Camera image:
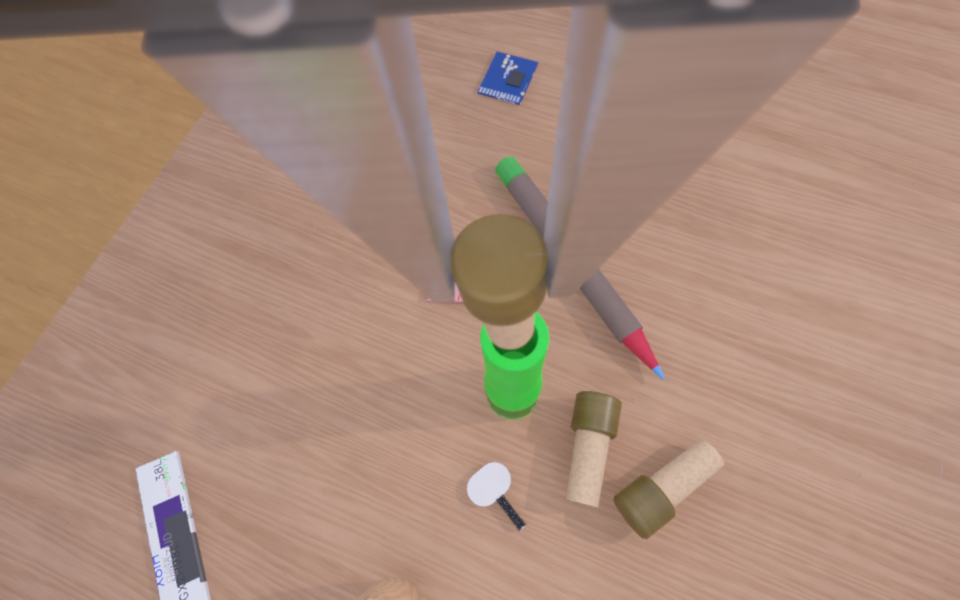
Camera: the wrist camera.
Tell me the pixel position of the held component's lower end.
(510, 326)

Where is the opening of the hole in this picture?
(514, 336)

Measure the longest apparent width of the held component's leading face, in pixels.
48

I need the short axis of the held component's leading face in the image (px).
45

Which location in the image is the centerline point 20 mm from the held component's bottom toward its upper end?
(505, 299)

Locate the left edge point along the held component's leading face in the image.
(486, 326)

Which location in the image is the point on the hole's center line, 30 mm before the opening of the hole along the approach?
(515, 301)

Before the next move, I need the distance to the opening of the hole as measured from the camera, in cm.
15.8 cm

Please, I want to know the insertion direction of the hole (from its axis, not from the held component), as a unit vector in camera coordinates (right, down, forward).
[0.05, 0.35, 0.93]

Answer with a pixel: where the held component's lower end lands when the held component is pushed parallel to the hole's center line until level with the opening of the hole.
(509, 340)

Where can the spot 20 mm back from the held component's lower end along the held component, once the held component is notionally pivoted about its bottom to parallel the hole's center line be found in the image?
(510, 300)

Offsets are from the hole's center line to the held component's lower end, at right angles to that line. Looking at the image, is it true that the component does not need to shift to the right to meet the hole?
No

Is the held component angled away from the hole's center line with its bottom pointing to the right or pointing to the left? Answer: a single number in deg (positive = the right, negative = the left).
3

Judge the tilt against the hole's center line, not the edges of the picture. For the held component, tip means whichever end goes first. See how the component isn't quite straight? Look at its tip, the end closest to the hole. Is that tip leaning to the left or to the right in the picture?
Right

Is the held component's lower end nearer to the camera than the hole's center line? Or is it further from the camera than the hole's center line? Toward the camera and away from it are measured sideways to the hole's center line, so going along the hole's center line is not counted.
nearer
